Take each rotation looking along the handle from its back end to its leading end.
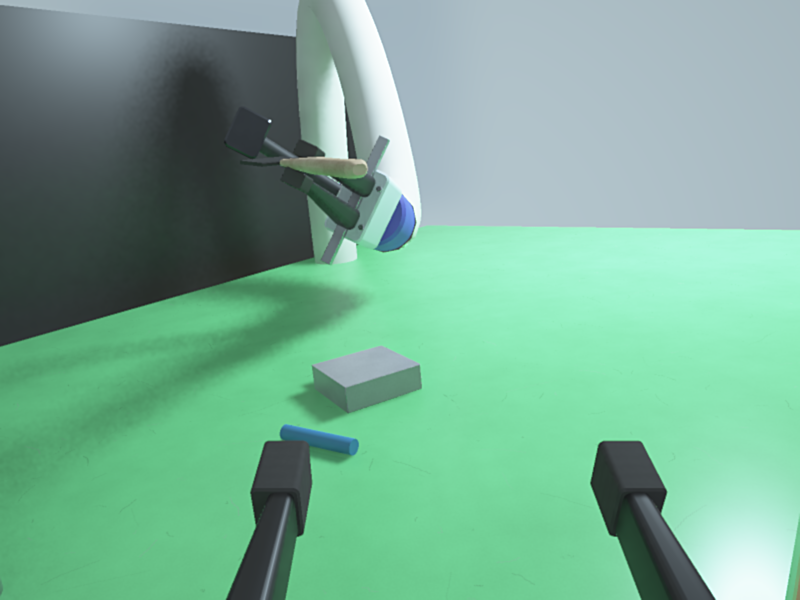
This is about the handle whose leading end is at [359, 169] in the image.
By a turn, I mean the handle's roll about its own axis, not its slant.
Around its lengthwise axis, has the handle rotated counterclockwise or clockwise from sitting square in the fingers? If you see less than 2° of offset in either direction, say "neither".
clockwise
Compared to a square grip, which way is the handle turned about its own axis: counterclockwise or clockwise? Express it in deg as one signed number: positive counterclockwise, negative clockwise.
-31
